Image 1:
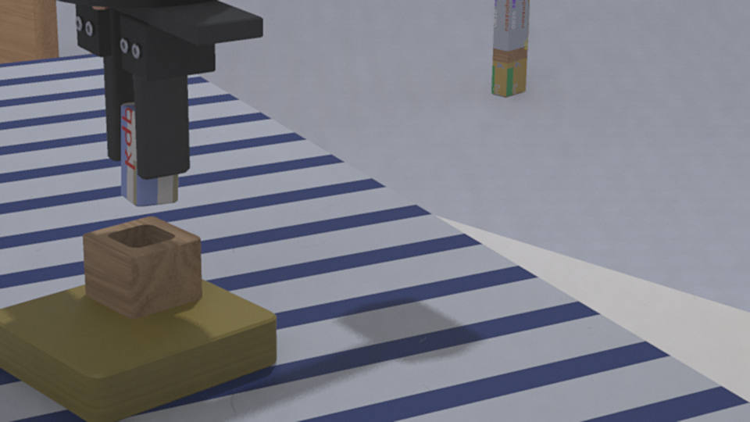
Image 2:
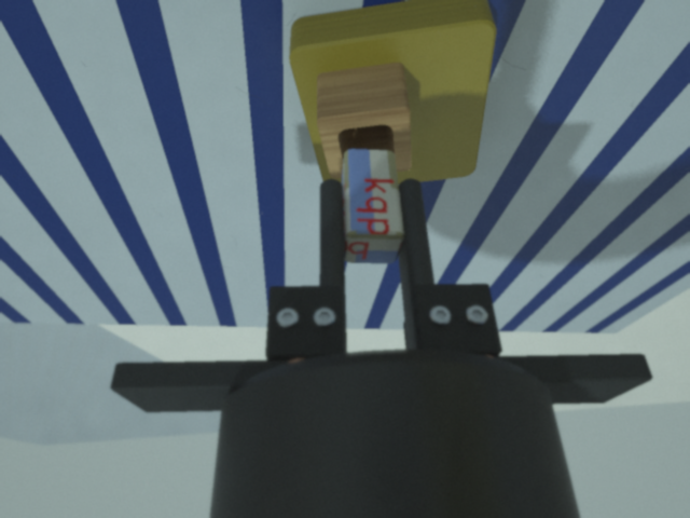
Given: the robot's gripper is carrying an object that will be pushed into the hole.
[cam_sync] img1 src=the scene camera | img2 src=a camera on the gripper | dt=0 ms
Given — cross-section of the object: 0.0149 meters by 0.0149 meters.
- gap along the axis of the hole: 11.7 mm
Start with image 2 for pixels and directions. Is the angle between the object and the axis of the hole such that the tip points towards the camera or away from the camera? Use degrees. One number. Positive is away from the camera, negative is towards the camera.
+3
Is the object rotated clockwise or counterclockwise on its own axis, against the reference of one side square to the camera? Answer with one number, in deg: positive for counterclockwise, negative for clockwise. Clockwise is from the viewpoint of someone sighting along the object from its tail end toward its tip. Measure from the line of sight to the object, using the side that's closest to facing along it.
-10
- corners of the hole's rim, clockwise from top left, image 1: [103, 234], [148, 222], [179, 236], [134, 249]
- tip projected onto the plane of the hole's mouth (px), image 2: [365, 138]
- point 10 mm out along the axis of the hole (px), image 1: [140, 206]
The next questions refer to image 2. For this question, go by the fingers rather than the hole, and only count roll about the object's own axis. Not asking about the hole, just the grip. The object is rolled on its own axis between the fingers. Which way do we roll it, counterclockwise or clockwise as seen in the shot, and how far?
Counterclockwise, 3°
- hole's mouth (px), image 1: [141, 235]
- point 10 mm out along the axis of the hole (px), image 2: [368, 170]
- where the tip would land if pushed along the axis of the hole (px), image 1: [150, 233]
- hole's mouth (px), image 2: [367, 146]
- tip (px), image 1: [149, 198]
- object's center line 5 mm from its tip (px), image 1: [149, 183]
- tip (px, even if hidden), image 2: [367, 166]
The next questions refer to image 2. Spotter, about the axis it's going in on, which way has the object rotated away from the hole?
Clockwise
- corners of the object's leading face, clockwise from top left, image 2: [346, 148], [393, 151], [386, 183], [343, 181]
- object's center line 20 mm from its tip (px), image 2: [370, 219]
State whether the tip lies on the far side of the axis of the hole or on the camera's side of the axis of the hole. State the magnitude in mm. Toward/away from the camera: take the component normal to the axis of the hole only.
3.6 mm to the camera's side
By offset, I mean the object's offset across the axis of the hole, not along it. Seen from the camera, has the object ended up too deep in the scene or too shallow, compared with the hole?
Too shallow
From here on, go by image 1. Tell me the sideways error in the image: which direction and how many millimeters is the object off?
Right, 2.9 mm
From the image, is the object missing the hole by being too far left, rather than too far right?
No
